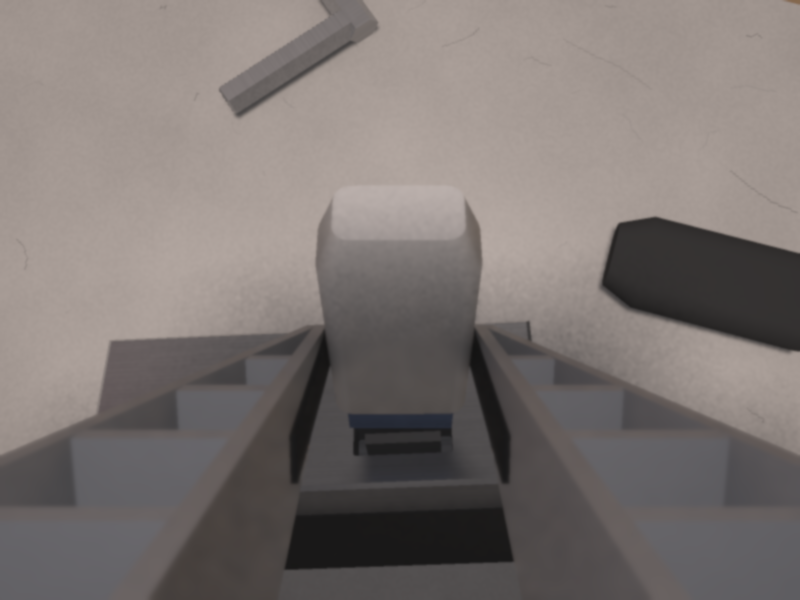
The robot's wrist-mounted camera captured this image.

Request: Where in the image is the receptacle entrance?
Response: (402, 435)

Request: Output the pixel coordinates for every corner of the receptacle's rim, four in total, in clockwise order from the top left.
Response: (353, 419), (451, 415), (453, 452), (353, 456)

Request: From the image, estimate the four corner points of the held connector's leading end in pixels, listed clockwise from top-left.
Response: (350, 394), (450, 394), (451, 428), (349, 428)

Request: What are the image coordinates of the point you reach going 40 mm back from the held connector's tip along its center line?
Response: (399, 256)

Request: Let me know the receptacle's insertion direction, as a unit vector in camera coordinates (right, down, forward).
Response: [0.06, 0.53, 0.84]

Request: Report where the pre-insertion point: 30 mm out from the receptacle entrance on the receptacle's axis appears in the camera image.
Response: (389, 345)

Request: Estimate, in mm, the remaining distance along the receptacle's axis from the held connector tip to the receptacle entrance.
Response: 9.6 mm

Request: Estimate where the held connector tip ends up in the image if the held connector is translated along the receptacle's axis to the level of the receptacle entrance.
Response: (404, 436)

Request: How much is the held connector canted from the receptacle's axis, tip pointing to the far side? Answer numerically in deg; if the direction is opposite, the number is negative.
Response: -1

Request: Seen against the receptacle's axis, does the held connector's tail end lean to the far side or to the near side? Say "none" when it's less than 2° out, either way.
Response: none

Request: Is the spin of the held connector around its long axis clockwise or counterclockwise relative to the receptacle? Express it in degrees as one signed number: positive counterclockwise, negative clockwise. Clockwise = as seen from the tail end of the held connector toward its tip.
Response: -1

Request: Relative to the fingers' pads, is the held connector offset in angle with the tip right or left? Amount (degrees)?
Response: 0°

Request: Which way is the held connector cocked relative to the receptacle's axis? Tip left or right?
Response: Left

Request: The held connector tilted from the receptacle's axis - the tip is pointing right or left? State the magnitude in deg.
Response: Left, 3°
